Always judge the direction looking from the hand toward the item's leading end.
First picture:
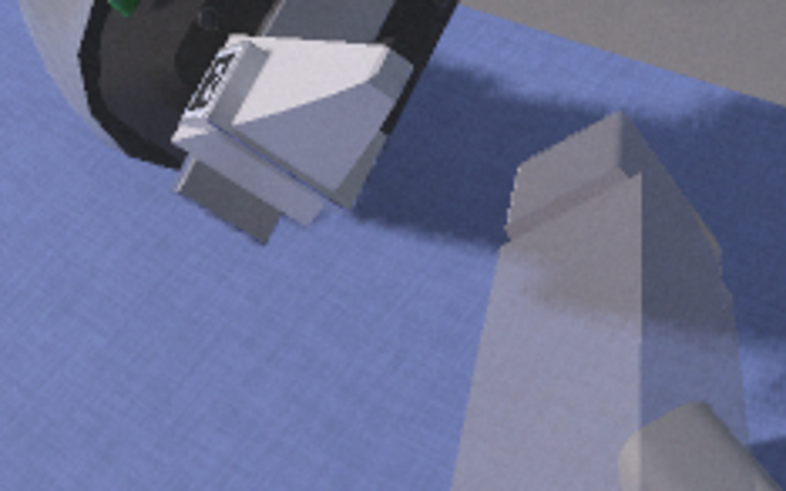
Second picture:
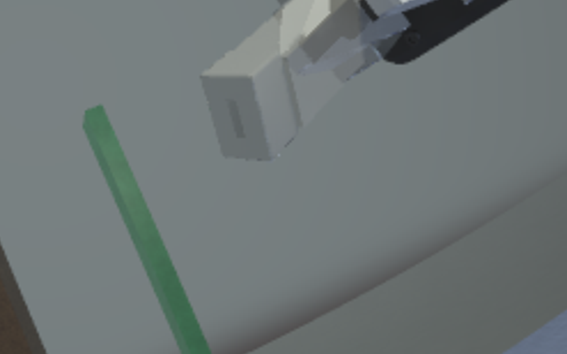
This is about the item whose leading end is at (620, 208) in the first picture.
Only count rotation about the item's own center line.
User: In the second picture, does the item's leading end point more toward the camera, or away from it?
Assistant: toward
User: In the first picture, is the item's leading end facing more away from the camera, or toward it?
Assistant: away
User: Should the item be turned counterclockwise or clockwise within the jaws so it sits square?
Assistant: clockwise
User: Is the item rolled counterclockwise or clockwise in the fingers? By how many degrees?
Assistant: counterclockwise, 29°
